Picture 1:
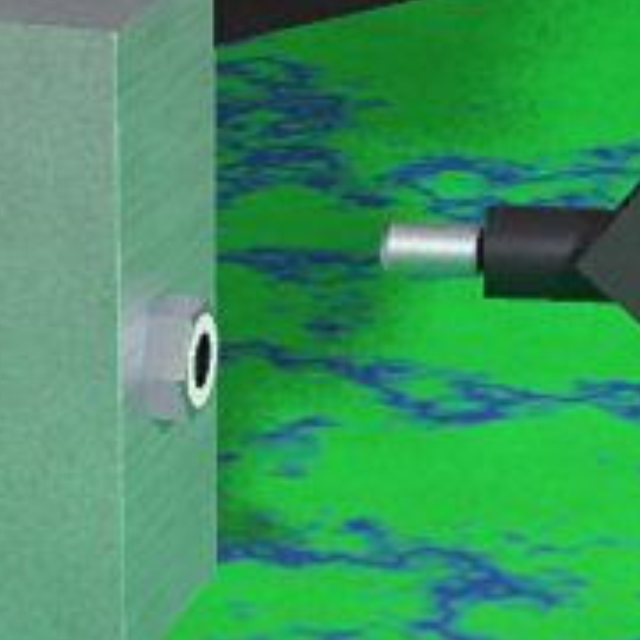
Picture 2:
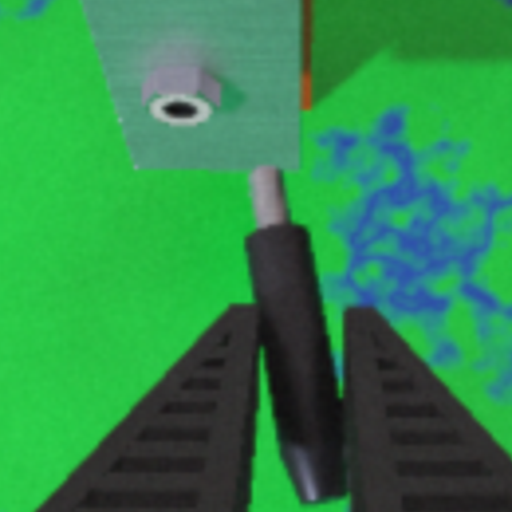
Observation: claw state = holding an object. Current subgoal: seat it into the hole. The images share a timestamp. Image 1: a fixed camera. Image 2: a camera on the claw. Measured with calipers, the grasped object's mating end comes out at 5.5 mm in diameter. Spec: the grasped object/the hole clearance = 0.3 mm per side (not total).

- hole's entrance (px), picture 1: [202, 360]
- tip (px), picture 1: [382, 247]
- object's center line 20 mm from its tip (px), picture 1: [570, 254]
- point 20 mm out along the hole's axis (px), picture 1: [386, 379]
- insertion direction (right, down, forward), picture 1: [-0.97, -0.10, 0.23]
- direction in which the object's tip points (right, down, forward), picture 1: [-1.00, -0.04, 0.06]
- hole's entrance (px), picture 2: [180, 110]
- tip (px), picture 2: [265, 170]
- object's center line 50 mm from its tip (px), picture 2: [323, 498]
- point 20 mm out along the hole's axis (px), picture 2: [174, 221]
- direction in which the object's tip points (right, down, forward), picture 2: [-0.16, -0.93, 0.34]
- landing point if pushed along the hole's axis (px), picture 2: [267, 80]
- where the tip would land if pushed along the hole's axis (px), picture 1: [242, 234]
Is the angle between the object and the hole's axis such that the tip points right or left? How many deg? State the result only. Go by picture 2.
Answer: left, 10°
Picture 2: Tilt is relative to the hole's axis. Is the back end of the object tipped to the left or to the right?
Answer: right
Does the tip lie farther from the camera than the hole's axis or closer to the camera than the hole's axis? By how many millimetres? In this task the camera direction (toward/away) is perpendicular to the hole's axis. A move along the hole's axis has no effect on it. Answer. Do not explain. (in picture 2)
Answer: closer, 11 mm
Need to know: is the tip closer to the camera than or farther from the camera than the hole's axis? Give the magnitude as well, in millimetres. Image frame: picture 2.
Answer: closer, 11 mm
